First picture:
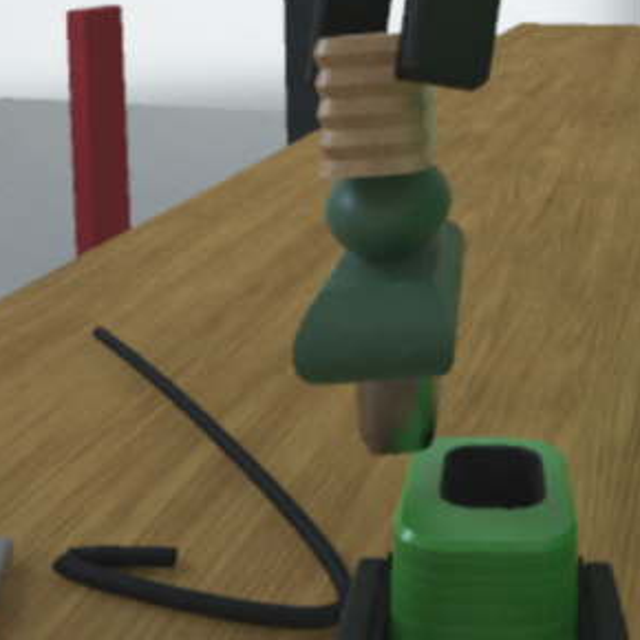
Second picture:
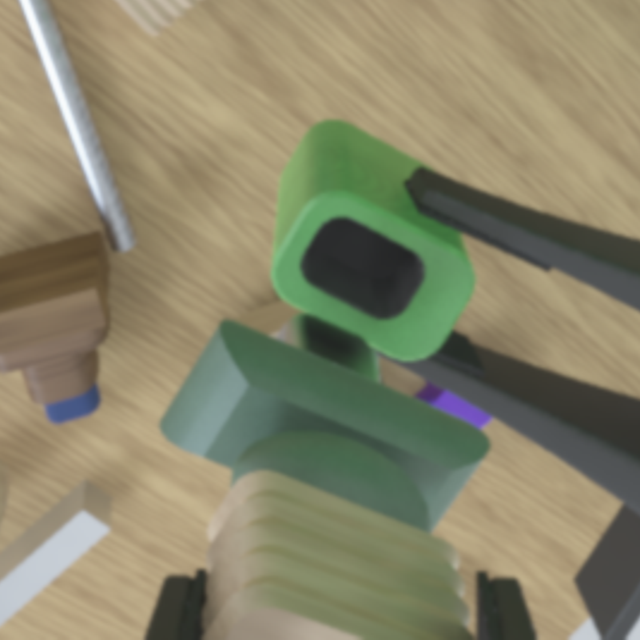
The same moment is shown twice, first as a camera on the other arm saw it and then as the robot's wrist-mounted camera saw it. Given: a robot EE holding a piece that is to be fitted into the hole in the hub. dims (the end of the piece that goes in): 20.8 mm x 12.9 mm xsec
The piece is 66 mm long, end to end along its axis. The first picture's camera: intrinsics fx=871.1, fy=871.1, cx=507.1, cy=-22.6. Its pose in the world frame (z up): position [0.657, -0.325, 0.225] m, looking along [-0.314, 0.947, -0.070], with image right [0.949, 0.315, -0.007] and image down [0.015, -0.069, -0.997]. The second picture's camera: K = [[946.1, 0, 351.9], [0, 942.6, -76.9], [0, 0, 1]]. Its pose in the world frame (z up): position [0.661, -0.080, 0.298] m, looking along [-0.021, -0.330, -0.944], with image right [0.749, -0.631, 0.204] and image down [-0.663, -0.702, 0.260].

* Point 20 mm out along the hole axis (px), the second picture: x=368, y=321
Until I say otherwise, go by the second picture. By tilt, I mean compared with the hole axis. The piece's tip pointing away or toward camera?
toward
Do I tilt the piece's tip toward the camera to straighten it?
No.
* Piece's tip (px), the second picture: x=321, y=344
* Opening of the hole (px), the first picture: x=492, y=474
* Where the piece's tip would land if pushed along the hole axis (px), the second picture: x=321, y=326
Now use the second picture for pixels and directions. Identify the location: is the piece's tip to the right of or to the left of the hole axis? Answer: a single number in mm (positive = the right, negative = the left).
-9
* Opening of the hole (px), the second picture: x=363, y=268
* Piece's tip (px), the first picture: x=403, y=428
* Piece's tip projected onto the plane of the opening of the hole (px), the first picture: x=401, y=469
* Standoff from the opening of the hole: 6 mm
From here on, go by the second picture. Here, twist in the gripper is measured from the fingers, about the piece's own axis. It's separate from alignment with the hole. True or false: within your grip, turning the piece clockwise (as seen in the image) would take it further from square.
True
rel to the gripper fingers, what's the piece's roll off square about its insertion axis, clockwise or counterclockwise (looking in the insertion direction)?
clockwise
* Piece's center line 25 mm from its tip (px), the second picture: x=328, y=442
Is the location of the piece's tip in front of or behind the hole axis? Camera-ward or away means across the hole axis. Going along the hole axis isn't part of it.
Behind
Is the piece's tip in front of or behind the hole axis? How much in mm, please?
12 mm behind
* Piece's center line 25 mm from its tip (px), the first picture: x=394, y=277
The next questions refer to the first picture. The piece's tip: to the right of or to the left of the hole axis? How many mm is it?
15 mm left
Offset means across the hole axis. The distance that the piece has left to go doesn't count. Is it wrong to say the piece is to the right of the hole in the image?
Yes
